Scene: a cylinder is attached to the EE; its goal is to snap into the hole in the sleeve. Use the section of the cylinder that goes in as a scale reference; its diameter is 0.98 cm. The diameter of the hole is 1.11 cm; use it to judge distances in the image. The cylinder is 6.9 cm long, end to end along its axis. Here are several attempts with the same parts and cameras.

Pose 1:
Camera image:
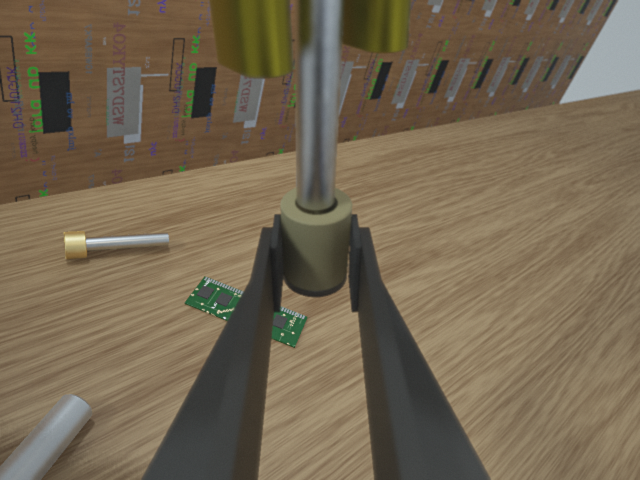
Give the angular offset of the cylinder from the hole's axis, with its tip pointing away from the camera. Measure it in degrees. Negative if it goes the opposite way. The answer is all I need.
0

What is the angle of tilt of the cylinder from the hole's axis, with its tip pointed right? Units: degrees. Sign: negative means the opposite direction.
0
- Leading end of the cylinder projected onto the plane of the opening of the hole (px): (315, 201)
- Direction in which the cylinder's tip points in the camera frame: [-0.02, 0.78, 0.62]
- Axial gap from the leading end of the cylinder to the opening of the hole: 1 mm

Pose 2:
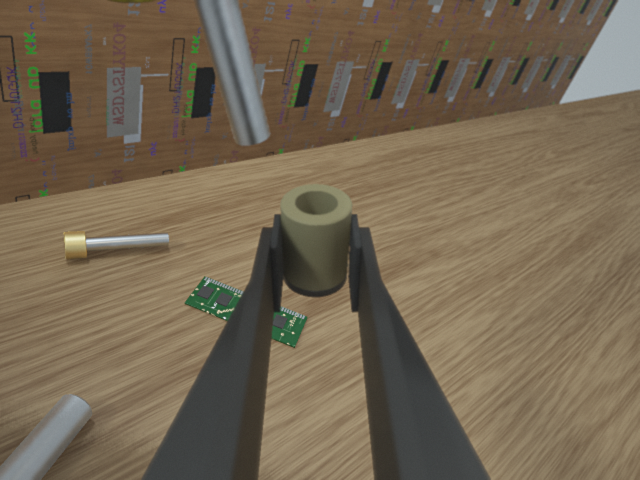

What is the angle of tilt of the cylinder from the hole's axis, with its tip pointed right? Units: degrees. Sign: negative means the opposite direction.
+10
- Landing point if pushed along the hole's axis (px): (254, 167)
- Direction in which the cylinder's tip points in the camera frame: [0.16, 0.77, 0.62]
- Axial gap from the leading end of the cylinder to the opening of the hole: 10 mm
